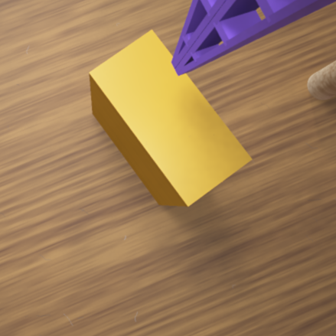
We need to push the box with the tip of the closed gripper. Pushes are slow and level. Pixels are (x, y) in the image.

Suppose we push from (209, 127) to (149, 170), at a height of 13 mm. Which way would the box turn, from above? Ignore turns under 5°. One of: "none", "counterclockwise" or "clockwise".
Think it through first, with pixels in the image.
In the image, it goes mostly left.
The center of mass is at (156, 131). Projected to the push's height, it's at (149, 140).
The push's line passes below the center of mass.
Pushing left, below the center of mass, turns it clockwise.
Answer: clockwise
